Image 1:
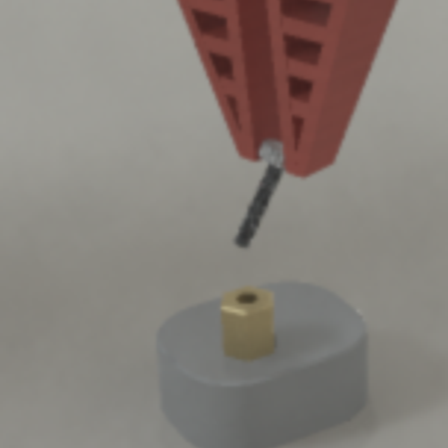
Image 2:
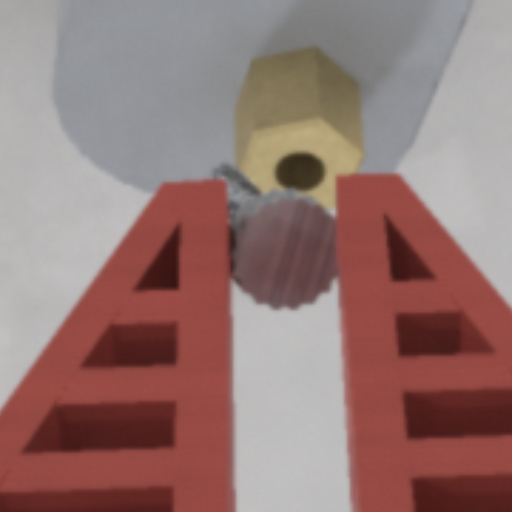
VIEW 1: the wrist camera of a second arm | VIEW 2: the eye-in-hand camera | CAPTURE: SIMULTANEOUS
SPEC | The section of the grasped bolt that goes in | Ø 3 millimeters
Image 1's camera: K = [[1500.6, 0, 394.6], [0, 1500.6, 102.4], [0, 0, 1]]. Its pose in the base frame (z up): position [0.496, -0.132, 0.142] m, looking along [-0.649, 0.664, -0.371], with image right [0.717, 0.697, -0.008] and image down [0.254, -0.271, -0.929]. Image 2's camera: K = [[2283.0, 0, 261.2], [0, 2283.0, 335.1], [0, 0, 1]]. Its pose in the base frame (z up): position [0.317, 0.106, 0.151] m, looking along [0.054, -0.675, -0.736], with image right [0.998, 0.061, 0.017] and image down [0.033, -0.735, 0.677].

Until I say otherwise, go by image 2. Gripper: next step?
Swing the grasped bolt's tail end 13° left and 24° farther from the camera, pivoting on its tip. Shift the grasped bolt 5.3 mm right and 4.3 mm farther from the camera. Then guide it straight in.
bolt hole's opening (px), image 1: x=247, y=298
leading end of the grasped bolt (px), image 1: x=240, y=244
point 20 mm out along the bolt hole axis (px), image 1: x=241, y=186
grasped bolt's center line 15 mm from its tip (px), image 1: x=277, y=164
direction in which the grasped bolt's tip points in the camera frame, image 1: [-0.42, 0.89, 0.18]
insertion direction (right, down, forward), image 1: [0.01, 0.93, 0.37]
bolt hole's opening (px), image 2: x=300, y=172
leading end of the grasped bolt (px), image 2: x=224, y=183
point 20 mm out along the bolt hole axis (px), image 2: x=309, y=364
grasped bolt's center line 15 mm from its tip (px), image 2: x=277, y=242
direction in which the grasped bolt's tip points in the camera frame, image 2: [-0.23, -0.30, 0.92]
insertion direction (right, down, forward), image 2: [-0.02, -0.68, 0.74]
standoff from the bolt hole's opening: 6.4 mm
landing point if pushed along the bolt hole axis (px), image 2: x=224, y=127
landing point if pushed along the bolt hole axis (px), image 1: x=242, y=278
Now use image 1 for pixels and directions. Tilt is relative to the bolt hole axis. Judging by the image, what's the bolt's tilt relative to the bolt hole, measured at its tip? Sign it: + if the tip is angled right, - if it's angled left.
-26°
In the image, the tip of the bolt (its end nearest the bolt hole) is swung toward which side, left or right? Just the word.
left
